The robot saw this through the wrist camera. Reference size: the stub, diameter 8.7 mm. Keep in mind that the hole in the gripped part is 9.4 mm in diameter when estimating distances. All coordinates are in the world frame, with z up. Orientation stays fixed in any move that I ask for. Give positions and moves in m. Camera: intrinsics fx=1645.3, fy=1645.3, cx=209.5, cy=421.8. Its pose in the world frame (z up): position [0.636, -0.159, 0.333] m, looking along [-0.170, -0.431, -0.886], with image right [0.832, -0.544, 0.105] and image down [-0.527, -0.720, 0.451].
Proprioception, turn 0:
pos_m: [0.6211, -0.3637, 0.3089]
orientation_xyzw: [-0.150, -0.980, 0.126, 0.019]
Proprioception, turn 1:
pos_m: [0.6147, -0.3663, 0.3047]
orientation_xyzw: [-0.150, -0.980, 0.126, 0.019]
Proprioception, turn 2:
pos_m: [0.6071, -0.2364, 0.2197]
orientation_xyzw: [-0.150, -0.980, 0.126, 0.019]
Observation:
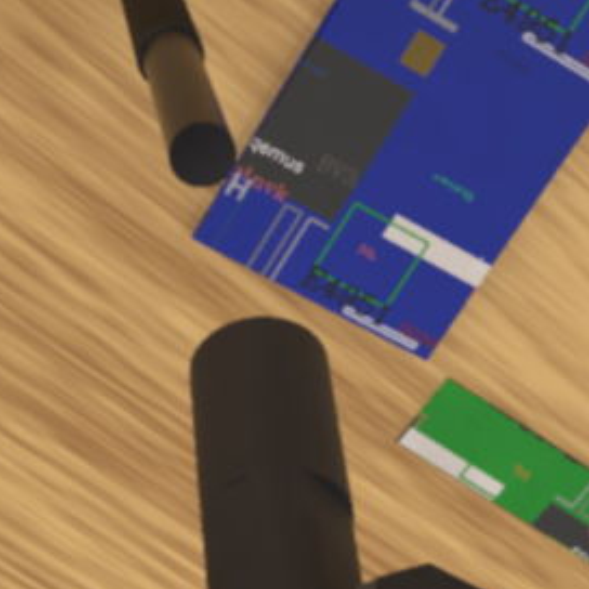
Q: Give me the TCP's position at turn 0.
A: [0.6211, -0.3637, 0.3089]
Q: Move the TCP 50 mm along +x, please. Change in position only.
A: [0.0500, 0.0000, 0.0000]
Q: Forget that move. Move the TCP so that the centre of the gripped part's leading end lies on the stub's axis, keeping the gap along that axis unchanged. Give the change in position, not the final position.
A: [0.0025, 0.0039, 0.0000]
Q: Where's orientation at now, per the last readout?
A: [-0.150, -0.980, 0.126, 0.019]
